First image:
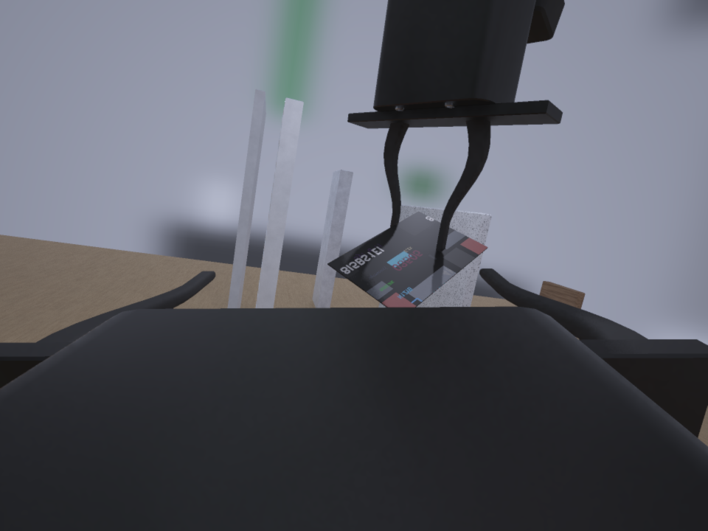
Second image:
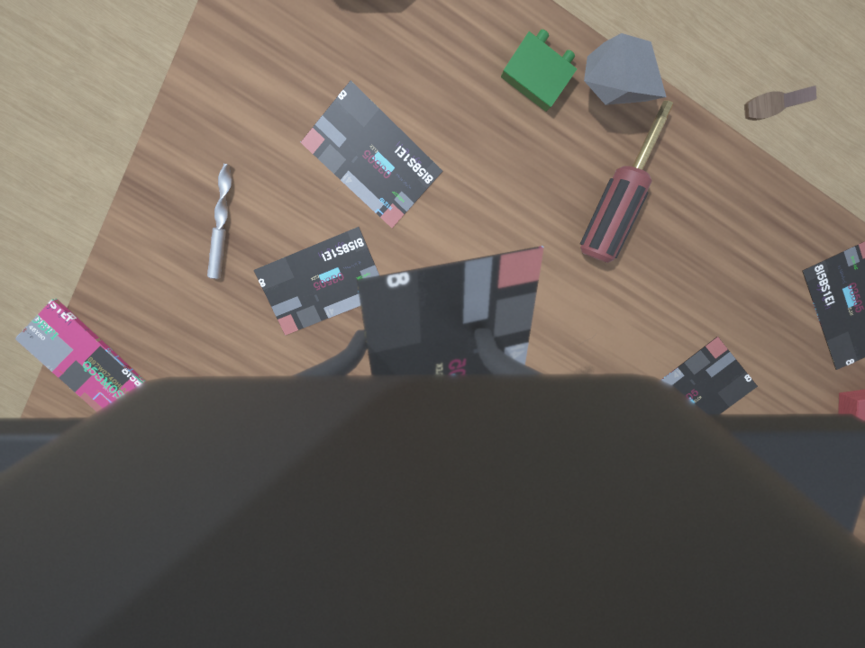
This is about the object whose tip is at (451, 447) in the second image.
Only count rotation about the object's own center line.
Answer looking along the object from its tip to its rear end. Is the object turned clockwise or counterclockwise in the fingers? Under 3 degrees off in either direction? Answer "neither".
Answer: Clockwise
